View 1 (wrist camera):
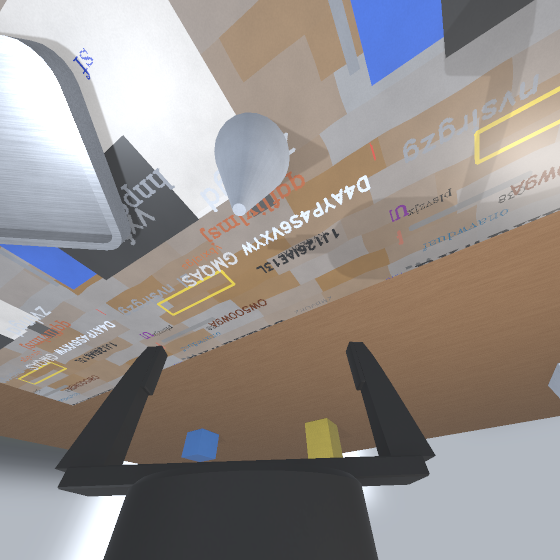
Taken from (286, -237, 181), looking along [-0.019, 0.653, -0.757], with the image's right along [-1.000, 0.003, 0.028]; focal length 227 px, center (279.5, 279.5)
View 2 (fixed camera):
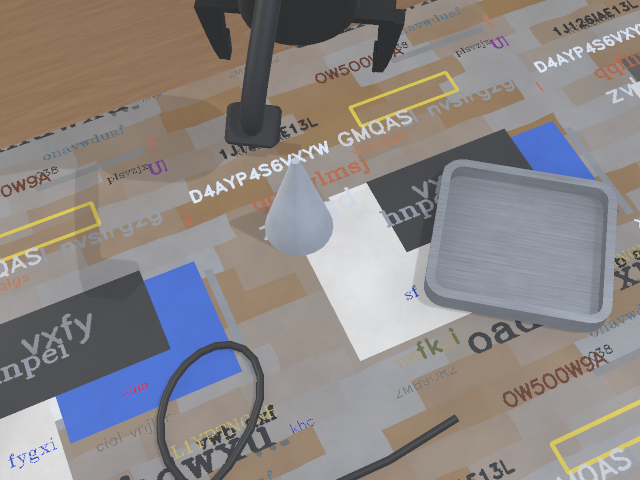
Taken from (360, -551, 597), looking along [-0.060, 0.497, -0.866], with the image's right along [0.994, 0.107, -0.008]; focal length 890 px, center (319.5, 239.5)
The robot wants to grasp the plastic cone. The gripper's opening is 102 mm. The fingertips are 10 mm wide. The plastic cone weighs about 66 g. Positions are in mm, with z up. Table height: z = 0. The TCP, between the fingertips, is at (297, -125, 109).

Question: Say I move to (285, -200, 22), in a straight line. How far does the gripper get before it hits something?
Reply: About 98 mm

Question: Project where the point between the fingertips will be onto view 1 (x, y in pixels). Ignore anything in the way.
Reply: (275, 160)
